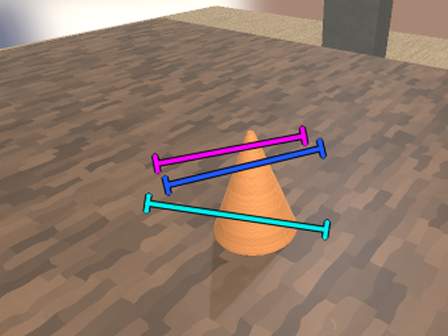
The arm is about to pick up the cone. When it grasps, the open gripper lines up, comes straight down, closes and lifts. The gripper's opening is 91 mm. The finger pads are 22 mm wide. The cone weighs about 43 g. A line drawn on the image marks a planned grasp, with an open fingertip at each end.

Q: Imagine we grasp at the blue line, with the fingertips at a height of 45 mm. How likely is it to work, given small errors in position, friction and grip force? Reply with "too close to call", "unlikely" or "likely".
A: likely
